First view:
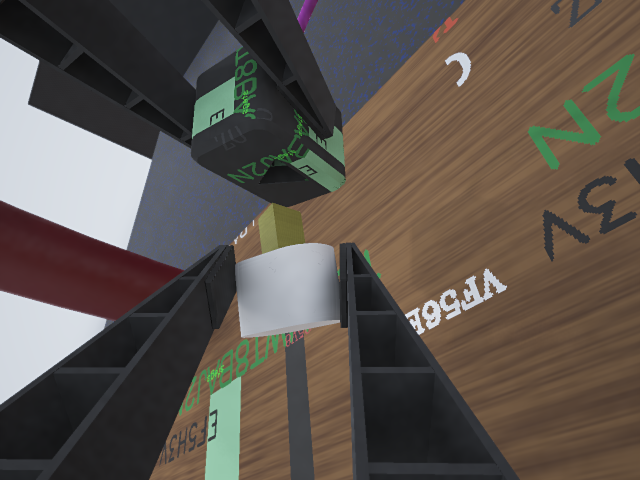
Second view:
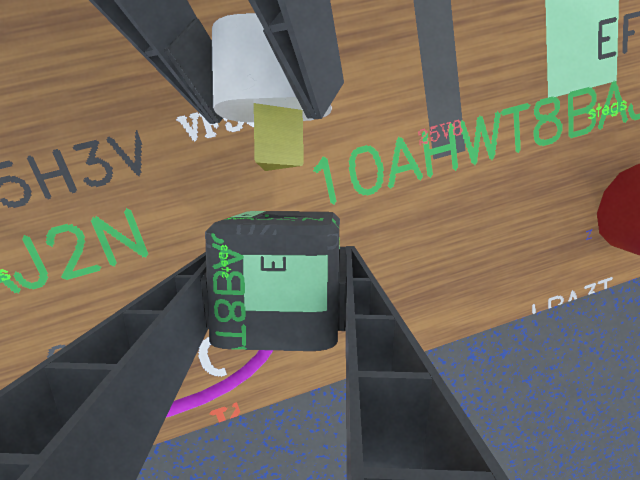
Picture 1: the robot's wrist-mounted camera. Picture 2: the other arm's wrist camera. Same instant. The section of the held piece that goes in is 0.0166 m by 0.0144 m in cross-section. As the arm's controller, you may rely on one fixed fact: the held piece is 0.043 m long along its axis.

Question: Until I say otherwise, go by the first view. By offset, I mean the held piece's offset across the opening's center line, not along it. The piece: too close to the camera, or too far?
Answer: Too close

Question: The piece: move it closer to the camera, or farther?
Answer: Farther

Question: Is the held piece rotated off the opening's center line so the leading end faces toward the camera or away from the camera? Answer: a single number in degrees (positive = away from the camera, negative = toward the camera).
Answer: -5

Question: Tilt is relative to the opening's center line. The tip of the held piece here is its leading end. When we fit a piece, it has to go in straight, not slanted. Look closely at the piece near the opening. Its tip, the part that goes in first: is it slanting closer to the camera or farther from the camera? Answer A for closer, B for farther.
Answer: A

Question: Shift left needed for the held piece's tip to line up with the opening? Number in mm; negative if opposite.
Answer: -1.6

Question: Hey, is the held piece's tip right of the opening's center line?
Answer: no

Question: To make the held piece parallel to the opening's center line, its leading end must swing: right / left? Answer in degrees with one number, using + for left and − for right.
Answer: -7

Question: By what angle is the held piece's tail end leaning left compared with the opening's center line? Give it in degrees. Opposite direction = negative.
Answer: -7
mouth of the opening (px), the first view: [281, 175]
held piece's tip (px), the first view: [277, 211]
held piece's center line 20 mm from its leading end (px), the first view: [283, 263]
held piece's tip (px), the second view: [274, 166]
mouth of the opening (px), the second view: [276, 216]
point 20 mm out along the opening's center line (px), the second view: [276, 156]
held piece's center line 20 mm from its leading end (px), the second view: [273, 105]
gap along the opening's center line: 16.5 mm
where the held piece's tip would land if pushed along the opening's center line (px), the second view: [275, 216]
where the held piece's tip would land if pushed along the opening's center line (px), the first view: [277, 172]
